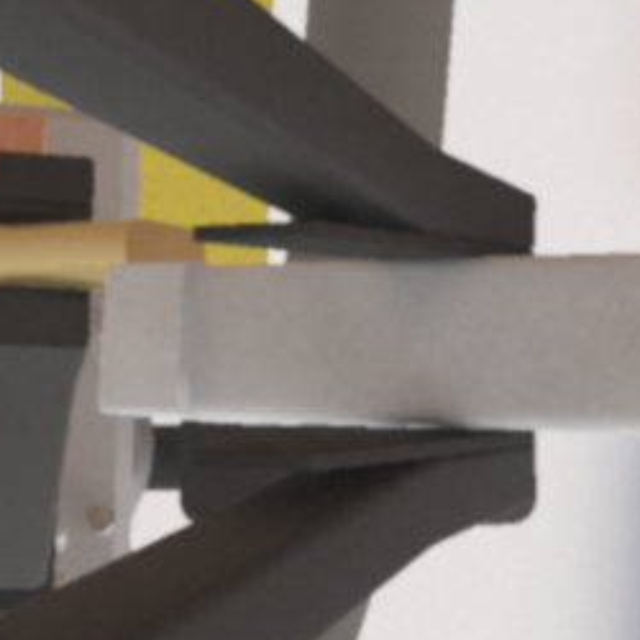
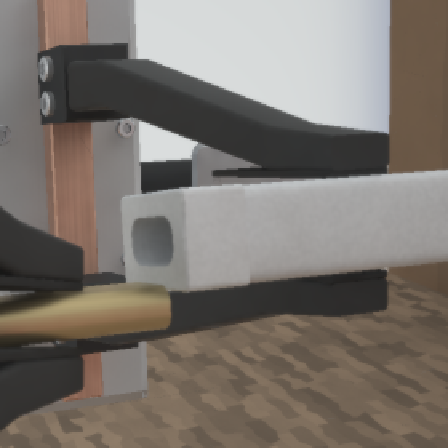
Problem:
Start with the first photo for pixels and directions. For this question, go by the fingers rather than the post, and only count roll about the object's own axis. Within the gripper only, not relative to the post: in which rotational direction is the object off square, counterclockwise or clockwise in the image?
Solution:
Clockwise
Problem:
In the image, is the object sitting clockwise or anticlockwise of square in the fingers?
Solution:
clockwise
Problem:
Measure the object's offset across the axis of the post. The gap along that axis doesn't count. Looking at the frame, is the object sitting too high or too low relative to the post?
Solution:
Too low
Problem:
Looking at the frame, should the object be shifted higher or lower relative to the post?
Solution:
Higher
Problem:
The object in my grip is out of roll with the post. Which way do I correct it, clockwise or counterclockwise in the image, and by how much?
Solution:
Counterclockwise, by 2°.
